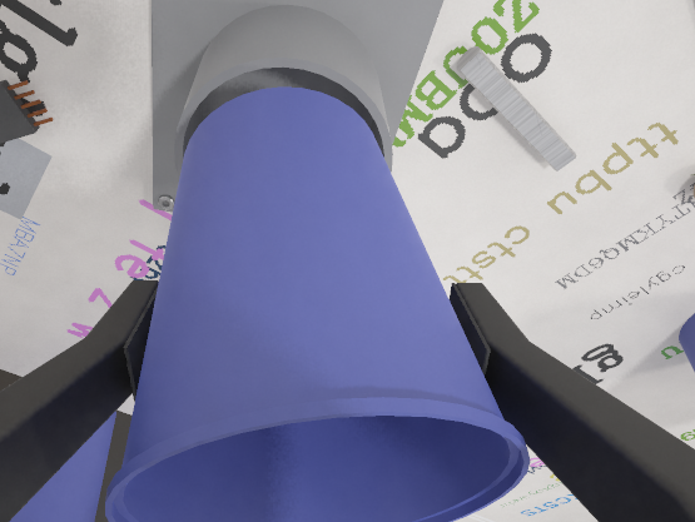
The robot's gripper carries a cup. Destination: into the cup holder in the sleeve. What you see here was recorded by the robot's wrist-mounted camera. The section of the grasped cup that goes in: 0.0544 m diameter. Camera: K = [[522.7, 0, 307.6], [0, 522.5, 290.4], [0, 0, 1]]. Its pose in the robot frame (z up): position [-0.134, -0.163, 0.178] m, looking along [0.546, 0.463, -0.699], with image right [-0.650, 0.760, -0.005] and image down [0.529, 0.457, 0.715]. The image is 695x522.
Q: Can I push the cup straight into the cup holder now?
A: No. Swing the cup's tail end 7° left and 5° toward the camera, pivoting on its tip. Move the cup 3.2 mm away from the camera. Then push it straight in.
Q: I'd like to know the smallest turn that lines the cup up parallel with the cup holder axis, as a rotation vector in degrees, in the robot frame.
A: [8, 0, 0]
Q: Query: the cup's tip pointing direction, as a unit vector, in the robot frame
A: [0.00, -0.15, -0.99]
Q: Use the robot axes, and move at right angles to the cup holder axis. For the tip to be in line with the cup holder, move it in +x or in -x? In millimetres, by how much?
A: +x, 2.6 mm
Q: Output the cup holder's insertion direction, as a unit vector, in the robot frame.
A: [0.00, 0.00, -1.00]
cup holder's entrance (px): x=283, y=167
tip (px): x=282, y=178
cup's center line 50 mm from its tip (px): x=300, y=324
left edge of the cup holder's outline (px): x=183, y=159
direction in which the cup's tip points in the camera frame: [-0.11, -0.78, 0.62]
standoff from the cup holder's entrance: 10.4 mm
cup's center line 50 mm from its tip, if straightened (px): x=273, y=311
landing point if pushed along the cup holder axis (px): x=284, y=158
